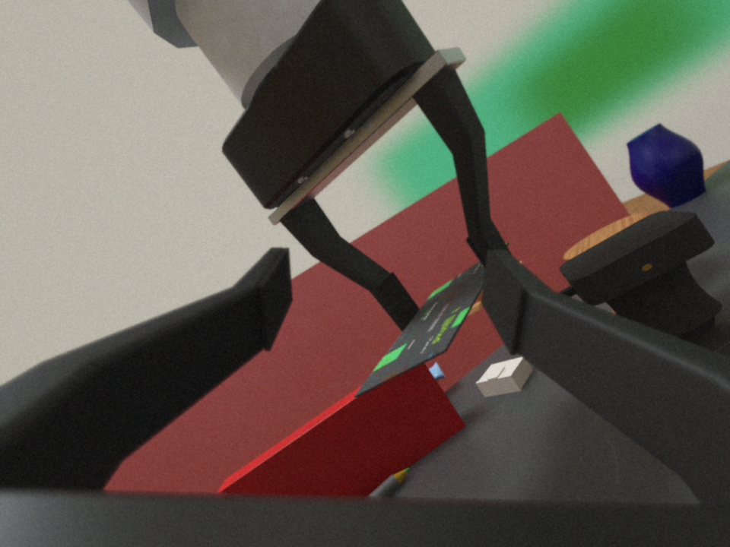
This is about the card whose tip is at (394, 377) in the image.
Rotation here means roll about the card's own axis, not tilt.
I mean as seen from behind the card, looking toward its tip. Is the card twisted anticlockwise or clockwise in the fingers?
Clockwise
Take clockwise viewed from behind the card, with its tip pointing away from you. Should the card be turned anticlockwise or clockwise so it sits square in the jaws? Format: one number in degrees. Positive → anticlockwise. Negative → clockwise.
8
